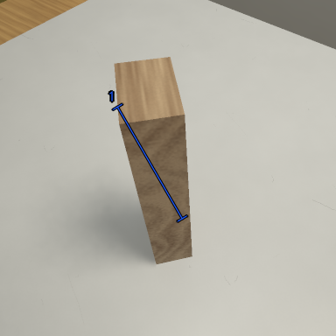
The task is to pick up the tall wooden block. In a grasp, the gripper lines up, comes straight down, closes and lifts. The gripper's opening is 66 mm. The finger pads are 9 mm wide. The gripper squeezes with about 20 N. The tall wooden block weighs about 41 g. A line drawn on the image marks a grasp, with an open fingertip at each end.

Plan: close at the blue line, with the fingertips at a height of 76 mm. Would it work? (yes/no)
yes
